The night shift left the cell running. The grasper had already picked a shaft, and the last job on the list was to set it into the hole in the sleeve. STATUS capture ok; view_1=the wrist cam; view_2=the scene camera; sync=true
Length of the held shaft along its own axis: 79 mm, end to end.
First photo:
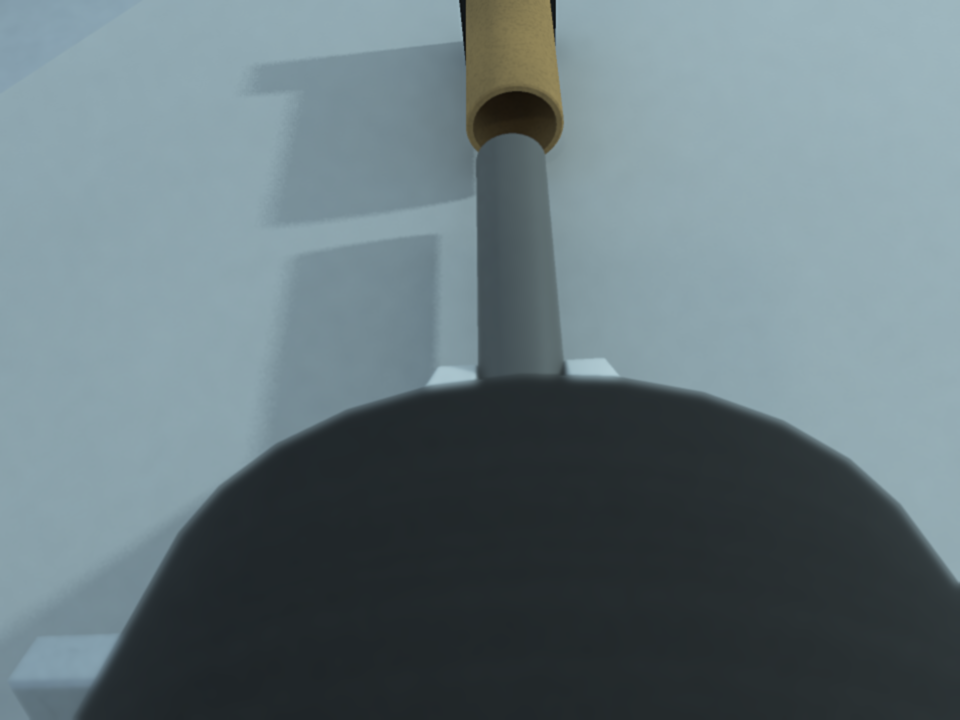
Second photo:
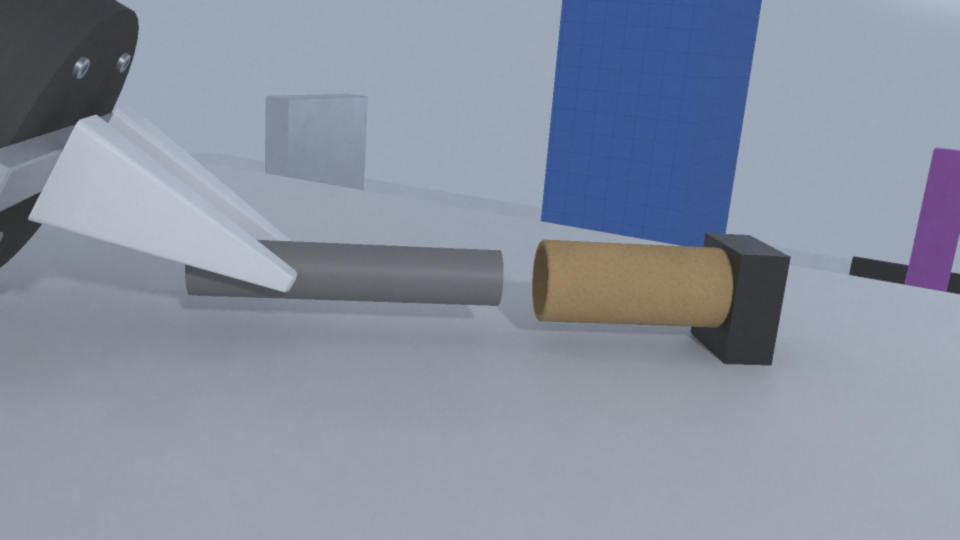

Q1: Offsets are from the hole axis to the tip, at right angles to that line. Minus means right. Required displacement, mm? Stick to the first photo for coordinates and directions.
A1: -1.3 mm

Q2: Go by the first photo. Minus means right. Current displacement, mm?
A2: 1.3 mm

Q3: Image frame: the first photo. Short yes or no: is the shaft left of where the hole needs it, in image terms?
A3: Yes
